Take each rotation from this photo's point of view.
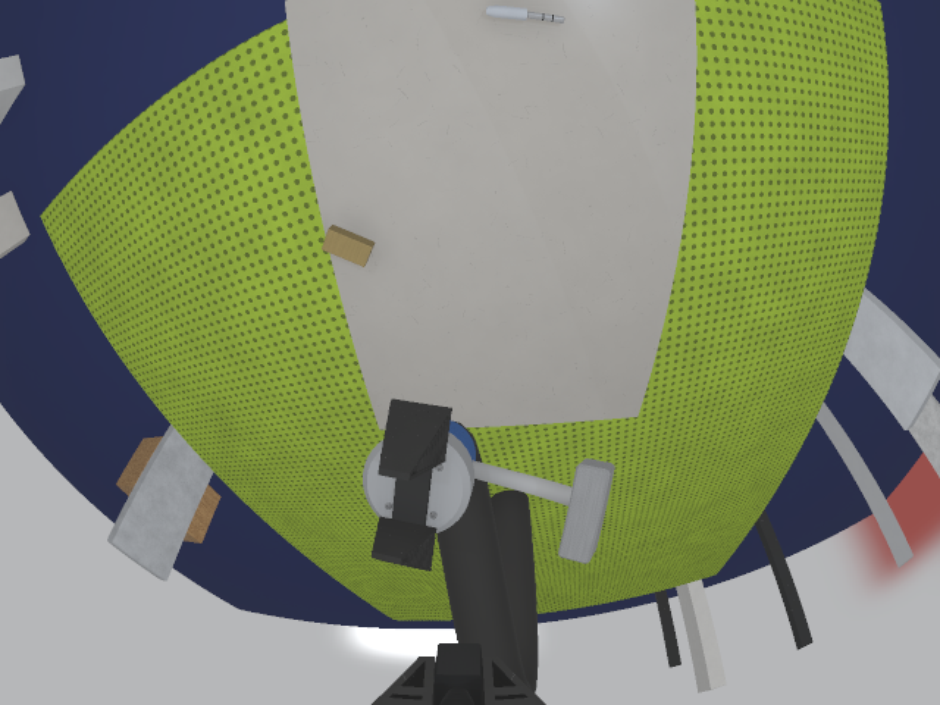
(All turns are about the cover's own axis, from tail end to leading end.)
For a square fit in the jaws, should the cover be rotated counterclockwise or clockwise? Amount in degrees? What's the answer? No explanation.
0 deg
